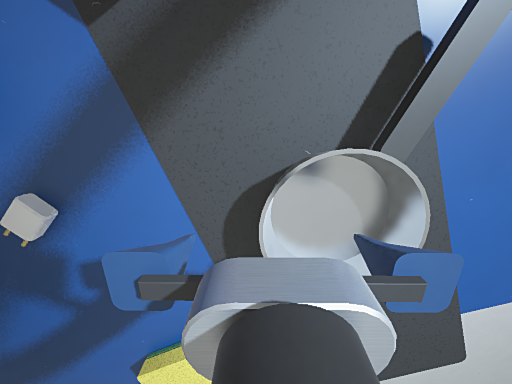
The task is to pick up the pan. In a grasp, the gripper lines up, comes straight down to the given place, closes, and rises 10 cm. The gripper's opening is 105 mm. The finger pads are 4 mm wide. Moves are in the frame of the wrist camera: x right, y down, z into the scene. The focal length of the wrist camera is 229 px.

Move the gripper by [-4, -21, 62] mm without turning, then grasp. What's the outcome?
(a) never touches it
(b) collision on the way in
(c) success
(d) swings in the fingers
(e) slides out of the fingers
d
